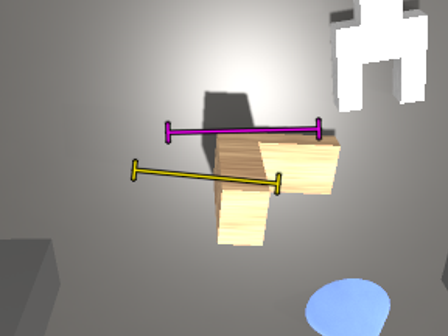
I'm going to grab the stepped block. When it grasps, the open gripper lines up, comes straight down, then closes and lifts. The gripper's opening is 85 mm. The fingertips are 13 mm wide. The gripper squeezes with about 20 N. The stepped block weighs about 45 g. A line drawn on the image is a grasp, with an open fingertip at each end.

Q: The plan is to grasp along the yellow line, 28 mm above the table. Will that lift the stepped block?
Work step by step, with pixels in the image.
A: Open fingertips: (134, 170) and (278, 183)
Way in: clear.
The fingers overlap it by 35 mm from their tips.
Width at the pads: 24 mm
Once gripped, the pads press on it head-on.
Weight: about 45 g
Center of mass: (254, 178), 11 mm horizontally from the middle of where it's gripped
The pads can hold that.
Answer: Yes
